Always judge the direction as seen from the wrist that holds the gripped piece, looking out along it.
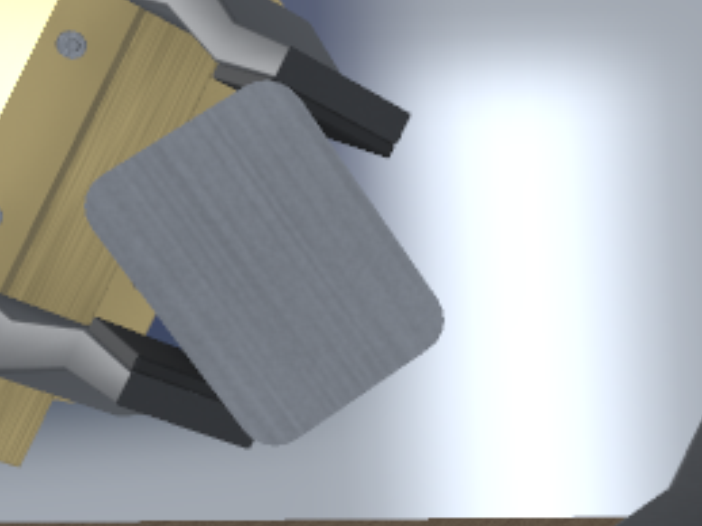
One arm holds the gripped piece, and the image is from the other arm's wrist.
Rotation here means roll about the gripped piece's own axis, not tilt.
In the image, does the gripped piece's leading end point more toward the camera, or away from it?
Toward
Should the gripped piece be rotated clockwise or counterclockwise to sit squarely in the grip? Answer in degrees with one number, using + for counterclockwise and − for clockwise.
-30.3
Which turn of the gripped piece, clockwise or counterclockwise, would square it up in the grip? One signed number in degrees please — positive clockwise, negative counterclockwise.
30.3
